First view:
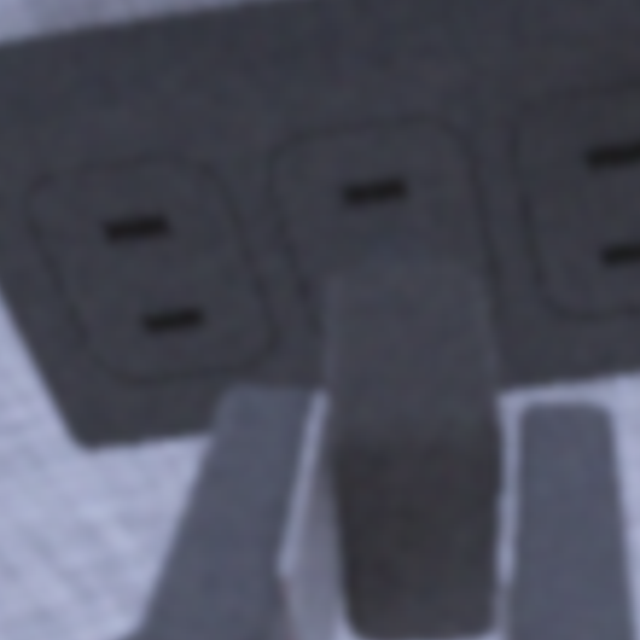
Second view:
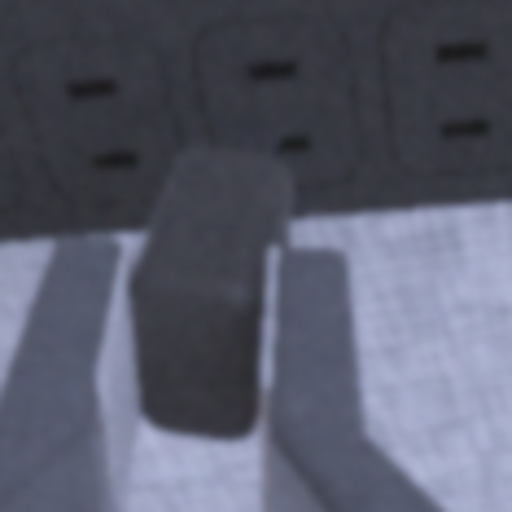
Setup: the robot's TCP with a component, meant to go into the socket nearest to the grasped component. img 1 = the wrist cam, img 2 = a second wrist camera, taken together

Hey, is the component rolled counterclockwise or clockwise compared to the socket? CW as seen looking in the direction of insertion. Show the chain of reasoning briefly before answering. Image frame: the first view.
Across its leading end, its midline runs from (370, 287) to (428, 285)
Matched to the socket, that would run from (371, 292) to (427, 281)
So it's rolled about 11° clockwise
Answer: clockwise
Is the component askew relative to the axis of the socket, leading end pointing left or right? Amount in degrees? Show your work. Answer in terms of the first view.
Leading end at (399, 286)
30 mm back along its center line: (415, 457)
If it were straight, that would be at (386, 460)
The difference has a component of 28.1 px right
At about 10.47 px/mm, that's 28.1 / 10.47 = 2.7 mm
Its back end leans asin(2.7 / 30) = 5° that way, so its leading end points left
Answer: left, 5°
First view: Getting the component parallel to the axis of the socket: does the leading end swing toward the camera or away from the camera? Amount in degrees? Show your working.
If it were straight, the component would be seen about 33° from end-on
It's seen about 32° from end-on
Its back end leans 33 - 32 = 1° toward the camera, so its leading end points away from the camera
Answer: toward, 1°
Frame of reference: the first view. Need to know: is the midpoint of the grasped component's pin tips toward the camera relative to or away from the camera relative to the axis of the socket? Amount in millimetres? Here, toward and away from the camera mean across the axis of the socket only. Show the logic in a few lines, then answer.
The first view: leading end at (399, 286), socket at (388, 241)
The second view: leading end at (259, 162), socket at (279, 108)
Let g be the gap along the axis, d the offset away from the first view's camera, and s the offset to the right in the first view
s ≈ 1.6 mm
In the first view it looks 4.7 mm out along the axis: 0.52 g + 0.85 d - 0.01 s = 4.7
In the second view it looks 7.9 mm out along the axis: 0.52 g - 0.85 d + 0.01 s = 7.9
Solving: g = 12.1 mm, d = -1.9 mm
Answer: toward, 1.9 mm
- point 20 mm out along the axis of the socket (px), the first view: (379, 341)
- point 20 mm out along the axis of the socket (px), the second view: (267, 185)
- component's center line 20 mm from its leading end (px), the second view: (231, 247)
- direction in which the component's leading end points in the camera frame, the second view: [0.15, -0.73, 0.67]
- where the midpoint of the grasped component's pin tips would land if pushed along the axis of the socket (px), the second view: (267, 117)
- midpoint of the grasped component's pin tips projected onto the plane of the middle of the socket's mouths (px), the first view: (403, 228)
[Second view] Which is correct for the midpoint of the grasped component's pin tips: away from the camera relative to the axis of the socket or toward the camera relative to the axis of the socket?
away
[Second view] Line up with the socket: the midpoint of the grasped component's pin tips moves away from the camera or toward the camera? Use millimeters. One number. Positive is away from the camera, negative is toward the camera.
-1.9
